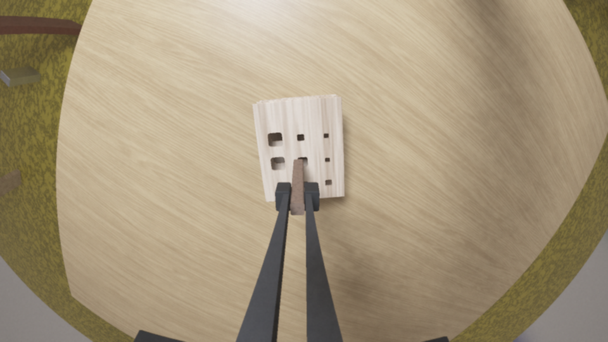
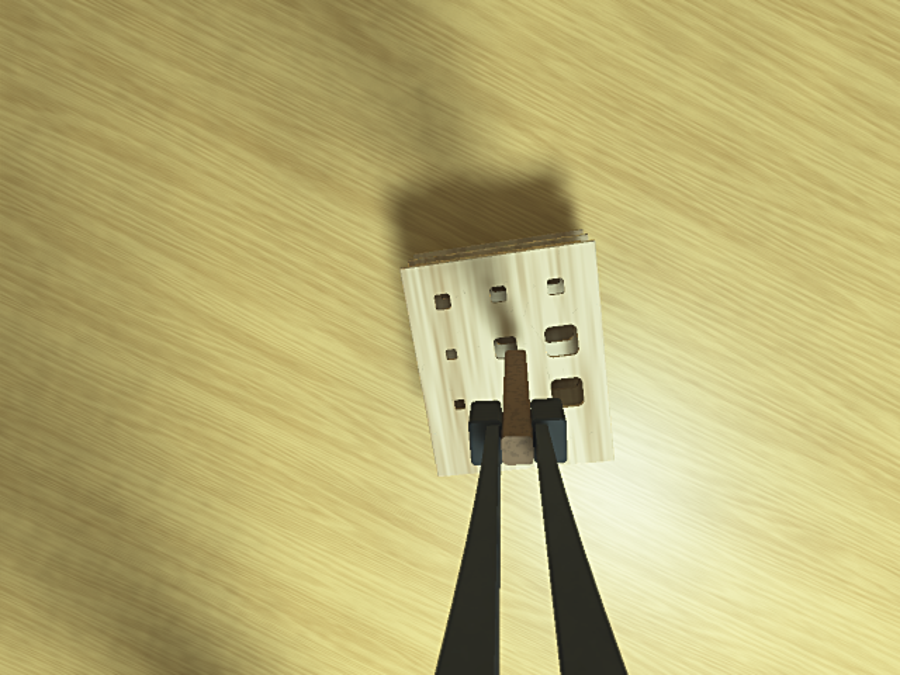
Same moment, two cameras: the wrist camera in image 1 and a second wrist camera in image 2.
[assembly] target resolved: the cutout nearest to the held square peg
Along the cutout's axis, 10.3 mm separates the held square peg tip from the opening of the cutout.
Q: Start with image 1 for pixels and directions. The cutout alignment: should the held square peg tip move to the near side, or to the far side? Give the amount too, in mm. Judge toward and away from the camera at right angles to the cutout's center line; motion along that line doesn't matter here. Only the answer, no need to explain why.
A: far side, 2 mm
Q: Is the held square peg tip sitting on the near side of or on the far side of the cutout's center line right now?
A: near side
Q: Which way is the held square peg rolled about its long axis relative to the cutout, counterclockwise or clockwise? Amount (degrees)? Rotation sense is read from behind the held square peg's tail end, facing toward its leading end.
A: clockwise, 4.5°
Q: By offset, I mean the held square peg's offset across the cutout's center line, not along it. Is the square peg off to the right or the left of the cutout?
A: It's off to the left.
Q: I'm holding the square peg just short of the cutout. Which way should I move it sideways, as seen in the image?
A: Right.
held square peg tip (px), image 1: (298, 163)
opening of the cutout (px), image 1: (302, 161)
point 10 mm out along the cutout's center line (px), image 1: (302, 165)
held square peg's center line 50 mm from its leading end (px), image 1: (297, 188)
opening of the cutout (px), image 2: (505, 347)
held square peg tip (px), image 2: (515, 360)
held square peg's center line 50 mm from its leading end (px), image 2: (516, 410)
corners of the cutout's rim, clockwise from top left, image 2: (492, 338), (515, 335), (518, 357), (496, 360)
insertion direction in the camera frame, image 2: [0.10, -0.29, 0.95]
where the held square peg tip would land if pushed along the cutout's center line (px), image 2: (515, 351)
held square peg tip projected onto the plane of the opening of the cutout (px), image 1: (298, 160)
